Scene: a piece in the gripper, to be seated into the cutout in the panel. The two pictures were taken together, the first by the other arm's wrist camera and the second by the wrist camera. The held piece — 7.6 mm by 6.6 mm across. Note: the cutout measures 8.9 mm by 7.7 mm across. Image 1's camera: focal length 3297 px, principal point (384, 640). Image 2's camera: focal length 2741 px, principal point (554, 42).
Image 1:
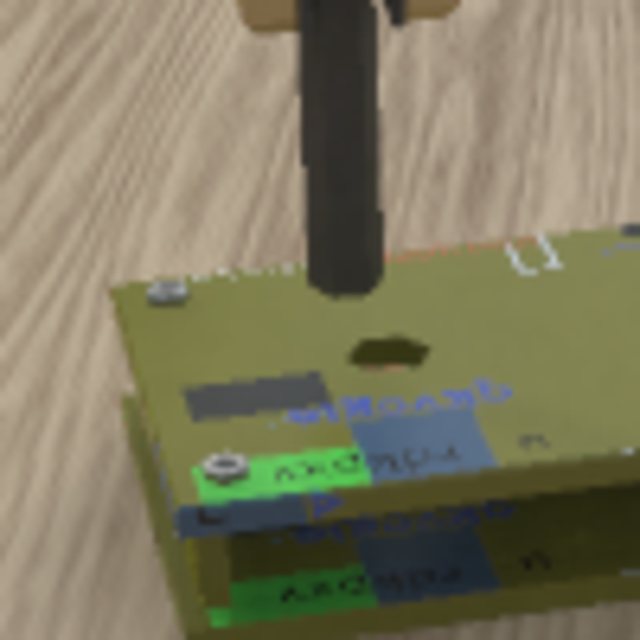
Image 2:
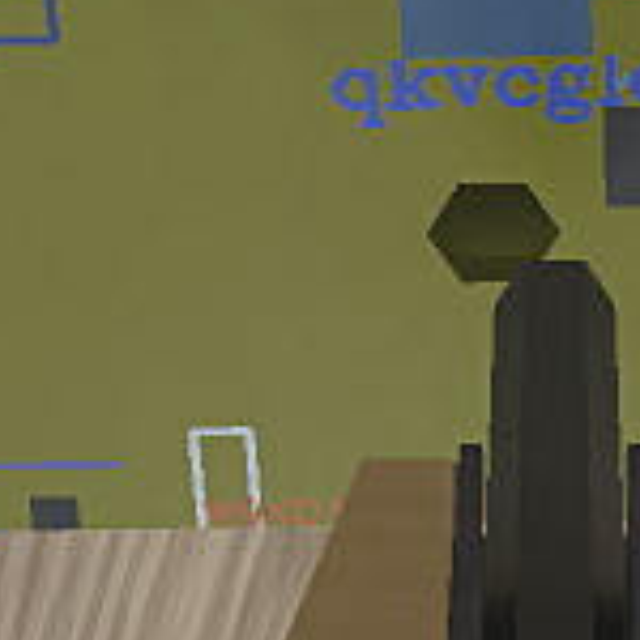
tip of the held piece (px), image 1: (346, 283)
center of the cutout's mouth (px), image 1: (389, 354)
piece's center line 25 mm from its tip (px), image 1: (337, 46)
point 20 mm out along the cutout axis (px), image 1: (381, 168)
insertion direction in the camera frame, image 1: [0.04, 0.85, 0.52]
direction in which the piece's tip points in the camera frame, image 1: [0.03, 0.83, 0.55]
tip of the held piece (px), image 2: (554, 302)
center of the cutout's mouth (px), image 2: (493, 233)
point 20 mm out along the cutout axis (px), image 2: (487, 412)
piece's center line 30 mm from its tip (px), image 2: (554, 597)
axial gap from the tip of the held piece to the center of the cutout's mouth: 8.3 mm
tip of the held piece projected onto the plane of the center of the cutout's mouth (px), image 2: (554, 232)
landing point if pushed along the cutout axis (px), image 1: (349, 358)
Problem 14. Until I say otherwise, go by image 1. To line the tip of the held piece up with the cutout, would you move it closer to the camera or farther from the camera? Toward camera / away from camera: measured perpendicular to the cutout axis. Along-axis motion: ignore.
farther
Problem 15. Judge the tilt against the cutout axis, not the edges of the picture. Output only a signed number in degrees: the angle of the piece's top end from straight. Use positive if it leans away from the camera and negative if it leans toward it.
-2
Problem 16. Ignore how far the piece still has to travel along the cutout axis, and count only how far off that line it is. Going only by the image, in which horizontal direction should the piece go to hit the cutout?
Rightward
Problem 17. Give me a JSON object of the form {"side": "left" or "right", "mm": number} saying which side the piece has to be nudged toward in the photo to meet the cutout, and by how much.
{"side": "right", "mm": 3.9}
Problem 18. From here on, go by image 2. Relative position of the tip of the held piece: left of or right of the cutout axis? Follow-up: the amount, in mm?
right, 4.0 mm
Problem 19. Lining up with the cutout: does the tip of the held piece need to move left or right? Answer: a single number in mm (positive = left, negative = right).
4.0
